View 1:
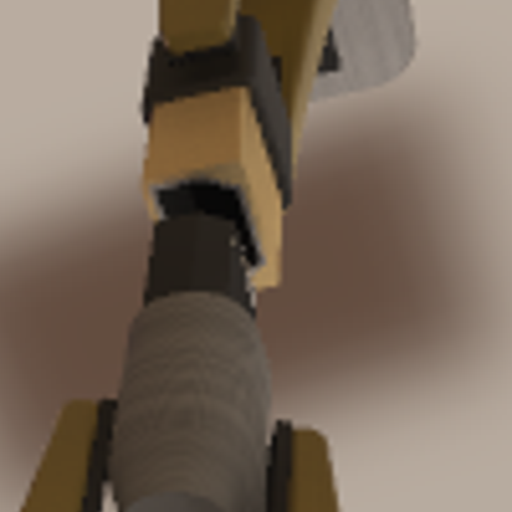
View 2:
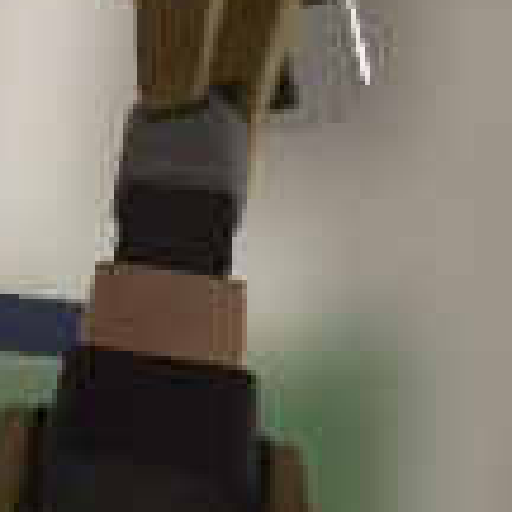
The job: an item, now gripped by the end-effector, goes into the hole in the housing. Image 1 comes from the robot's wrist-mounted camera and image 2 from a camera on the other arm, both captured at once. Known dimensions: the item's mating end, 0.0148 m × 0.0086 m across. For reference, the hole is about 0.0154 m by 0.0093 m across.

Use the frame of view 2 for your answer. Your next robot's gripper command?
It's lined up and straight, so slide it straight in.
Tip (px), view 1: [209, 263]
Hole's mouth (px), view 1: [211, 234]
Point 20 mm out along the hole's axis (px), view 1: [202, 340]
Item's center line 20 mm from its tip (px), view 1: [198, 375]
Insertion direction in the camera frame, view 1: [0.11, -0.41, 0.91]
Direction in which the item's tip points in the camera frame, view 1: [0.12, -0.41, 0.91]
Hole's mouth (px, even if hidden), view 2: [165, 311]
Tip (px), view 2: [168, 283]
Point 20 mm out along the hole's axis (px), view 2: [175, 221]
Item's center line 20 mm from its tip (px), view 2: [177, 197]
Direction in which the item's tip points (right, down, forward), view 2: [-0.11, 0.41, -0.91]
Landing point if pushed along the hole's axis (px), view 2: [165, 311]
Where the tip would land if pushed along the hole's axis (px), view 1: [211, 234]
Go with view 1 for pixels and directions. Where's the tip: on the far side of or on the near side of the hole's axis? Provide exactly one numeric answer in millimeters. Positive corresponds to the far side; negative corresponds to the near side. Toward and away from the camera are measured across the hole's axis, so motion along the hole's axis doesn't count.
0.0
